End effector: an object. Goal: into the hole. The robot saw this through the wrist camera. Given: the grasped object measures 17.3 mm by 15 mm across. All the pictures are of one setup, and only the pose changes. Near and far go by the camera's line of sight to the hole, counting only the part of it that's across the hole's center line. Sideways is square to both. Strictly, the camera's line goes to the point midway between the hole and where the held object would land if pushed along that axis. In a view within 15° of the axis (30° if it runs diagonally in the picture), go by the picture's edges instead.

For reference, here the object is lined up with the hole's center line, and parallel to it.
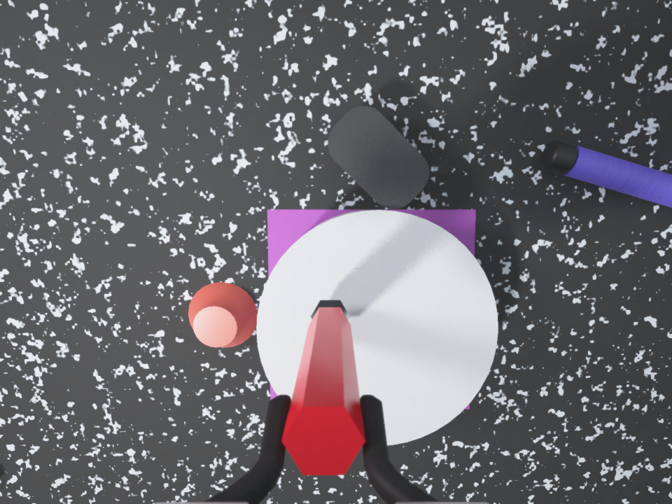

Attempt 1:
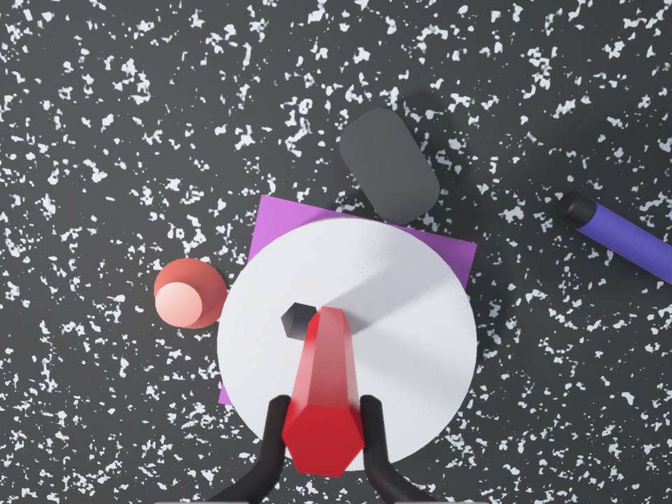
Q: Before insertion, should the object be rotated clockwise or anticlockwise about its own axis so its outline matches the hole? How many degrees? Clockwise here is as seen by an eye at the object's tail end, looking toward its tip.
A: clockwise, 6 deg

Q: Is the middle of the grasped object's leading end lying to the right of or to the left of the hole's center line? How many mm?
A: right, 11.8 mm

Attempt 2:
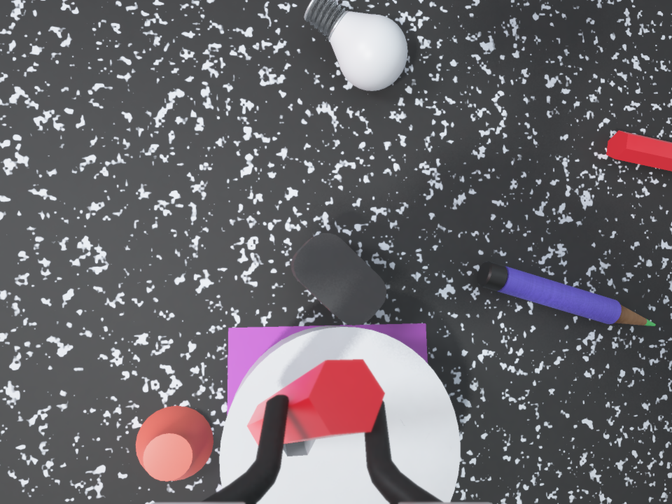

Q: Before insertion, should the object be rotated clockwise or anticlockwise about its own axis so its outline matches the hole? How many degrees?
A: 0 deg

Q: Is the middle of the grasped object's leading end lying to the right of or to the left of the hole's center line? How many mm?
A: left, 12.6 mm

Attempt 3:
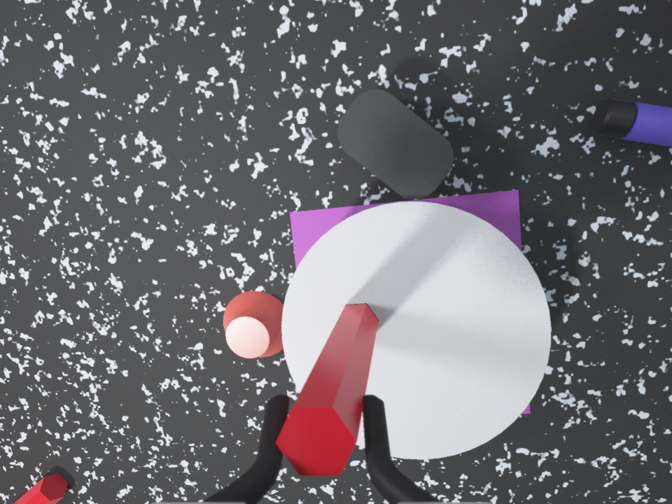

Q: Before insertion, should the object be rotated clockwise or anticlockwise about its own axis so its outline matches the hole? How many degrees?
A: 0 deg

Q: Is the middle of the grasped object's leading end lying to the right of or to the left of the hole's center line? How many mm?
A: left, 0.1 mm

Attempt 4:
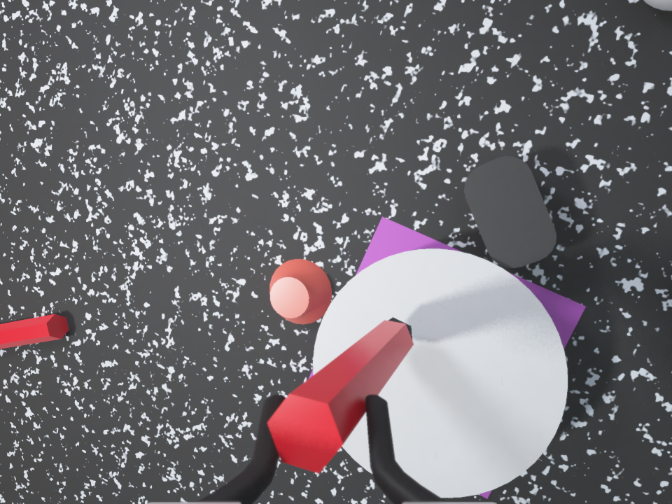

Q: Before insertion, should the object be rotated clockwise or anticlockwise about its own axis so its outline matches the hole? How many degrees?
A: clockwise, 17 deg

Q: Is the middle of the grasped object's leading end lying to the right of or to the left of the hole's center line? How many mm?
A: right, 0.9 mm

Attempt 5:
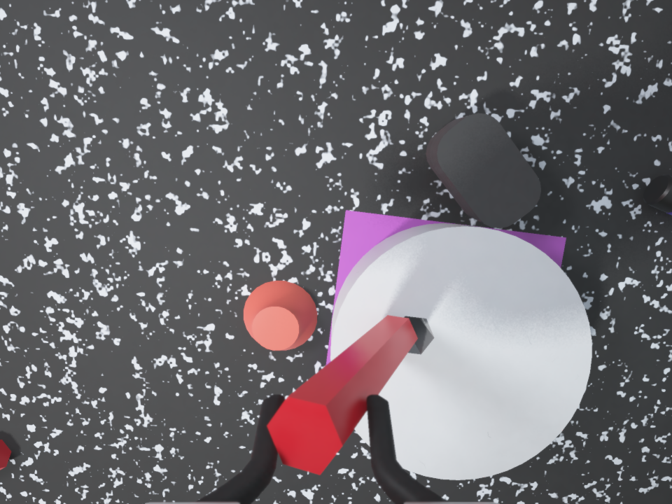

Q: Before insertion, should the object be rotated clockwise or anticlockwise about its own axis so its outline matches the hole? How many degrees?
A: clockwise, 3 deg

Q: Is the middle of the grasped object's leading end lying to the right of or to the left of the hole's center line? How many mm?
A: left, 5.9 mm

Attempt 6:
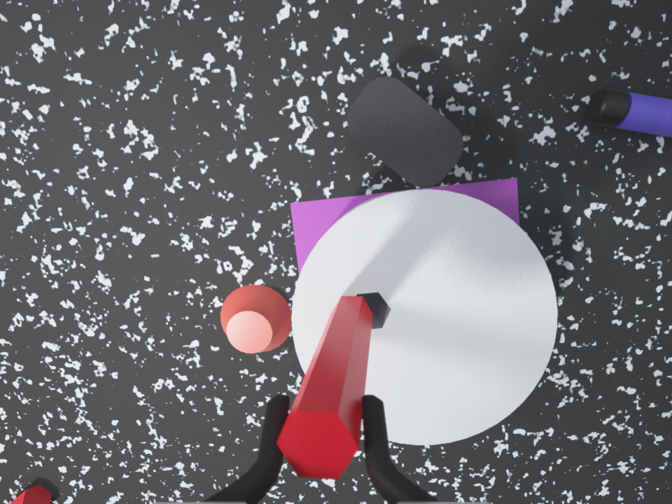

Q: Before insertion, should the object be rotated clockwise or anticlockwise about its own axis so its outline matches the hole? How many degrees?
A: anticlockwise, 6 deg

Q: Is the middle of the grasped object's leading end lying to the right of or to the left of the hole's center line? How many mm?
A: left, 7.3 mm

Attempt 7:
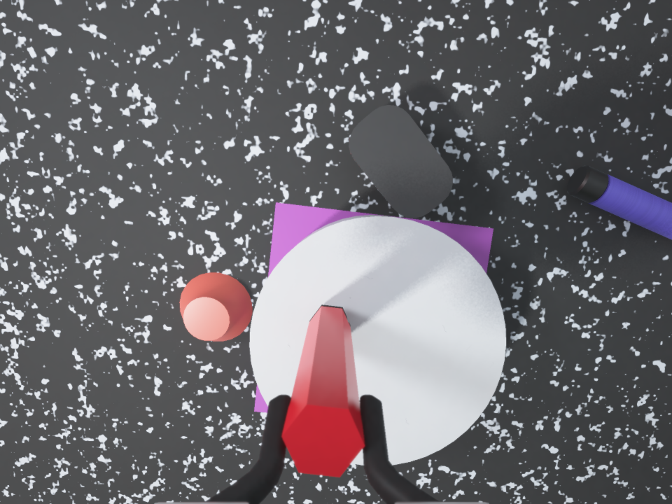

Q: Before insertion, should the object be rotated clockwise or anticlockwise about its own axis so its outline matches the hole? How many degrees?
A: 0 deg

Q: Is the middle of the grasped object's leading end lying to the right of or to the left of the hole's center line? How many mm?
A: left, 0.1 mm
